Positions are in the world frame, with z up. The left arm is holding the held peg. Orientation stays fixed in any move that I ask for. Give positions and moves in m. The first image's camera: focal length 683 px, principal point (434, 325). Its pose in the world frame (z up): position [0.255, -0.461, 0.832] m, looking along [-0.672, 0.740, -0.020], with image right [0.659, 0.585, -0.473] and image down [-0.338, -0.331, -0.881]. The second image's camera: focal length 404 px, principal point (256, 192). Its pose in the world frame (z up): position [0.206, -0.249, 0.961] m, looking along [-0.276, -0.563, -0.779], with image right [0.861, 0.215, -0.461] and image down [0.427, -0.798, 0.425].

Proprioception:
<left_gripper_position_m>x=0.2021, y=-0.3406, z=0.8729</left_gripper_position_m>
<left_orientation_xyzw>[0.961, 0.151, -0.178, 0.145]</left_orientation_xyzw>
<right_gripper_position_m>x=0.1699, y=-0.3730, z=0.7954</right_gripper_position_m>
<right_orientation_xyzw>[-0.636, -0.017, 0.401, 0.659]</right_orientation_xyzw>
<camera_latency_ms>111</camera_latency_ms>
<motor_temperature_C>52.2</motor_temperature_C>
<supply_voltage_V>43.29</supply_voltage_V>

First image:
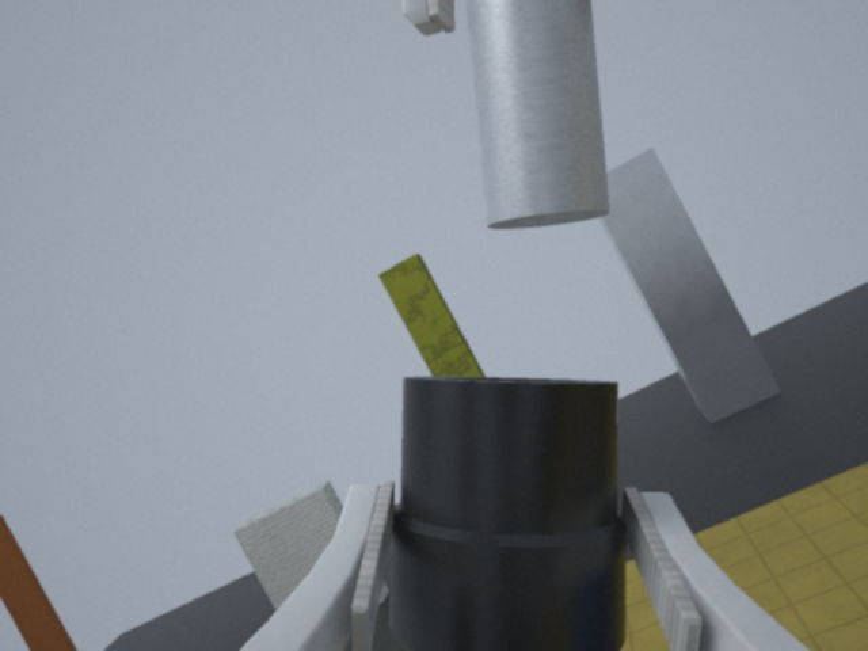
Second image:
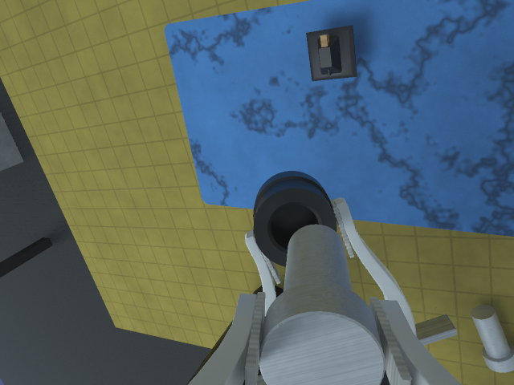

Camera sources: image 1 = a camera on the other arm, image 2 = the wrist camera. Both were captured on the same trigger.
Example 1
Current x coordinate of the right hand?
0.1699 m

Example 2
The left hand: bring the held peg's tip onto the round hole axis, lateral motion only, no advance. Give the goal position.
x=0.1961, y=-0.3422, z=0.8758
